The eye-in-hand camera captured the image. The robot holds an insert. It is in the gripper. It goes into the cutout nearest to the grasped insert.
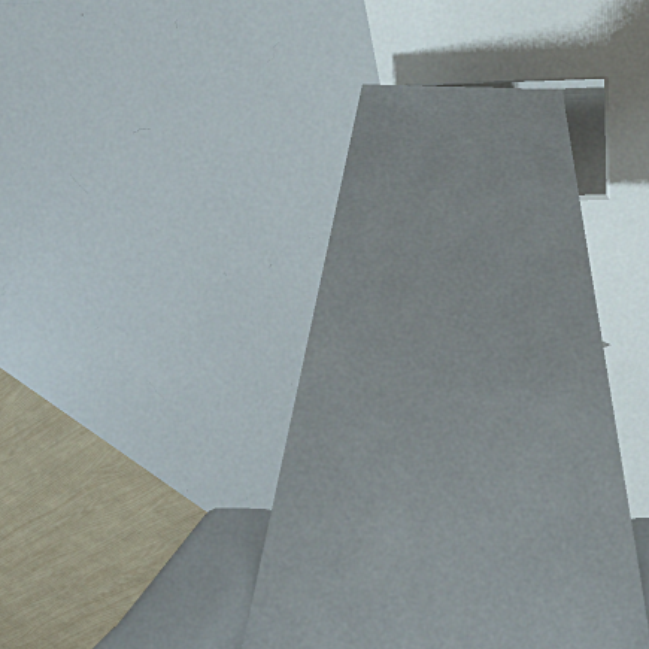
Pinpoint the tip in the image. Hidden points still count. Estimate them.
[460, 144]
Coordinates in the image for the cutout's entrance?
[510, 143]
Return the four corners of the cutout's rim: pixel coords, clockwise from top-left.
[409, 87], [604, 80], [606, 196], [428, 199]
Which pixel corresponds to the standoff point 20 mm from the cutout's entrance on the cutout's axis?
[499, 195]
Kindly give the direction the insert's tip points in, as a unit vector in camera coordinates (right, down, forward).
[0.01, -0.64, 0.77]
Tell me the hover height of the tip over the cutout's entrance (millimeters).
9.0 mm
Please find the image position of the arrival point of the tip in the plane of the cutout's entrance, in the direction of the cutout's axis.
[467, 122]
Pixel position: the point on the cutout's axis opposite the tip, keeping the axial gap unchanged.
[505, 166]
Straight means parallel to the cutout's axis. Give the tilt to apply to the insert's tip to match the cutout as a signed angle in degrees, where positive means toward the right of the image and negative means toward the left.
+8°
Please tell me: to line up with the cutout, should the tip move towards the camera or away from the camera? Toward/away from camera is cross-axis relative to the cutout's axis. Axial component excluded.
away
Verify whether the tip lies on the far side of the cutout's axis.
no
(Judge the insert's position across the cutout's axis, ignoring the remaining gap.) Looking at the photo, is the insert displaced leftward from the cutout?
Yes
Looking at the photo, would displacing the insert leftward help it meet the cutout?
No
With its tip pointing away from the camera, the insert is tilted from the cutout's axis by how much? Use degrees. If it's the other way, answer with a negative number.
+3
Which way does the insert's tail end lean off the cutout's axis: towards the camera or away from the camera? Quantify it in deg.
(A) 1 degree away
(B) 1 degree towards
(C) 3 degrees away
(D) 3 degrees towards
D
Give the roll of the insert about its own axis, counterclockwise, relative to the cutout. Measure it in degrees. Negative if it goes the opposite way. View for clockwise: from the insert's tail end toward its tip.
-8
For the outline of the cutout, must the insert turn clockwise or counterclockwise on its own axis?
counterclockwise
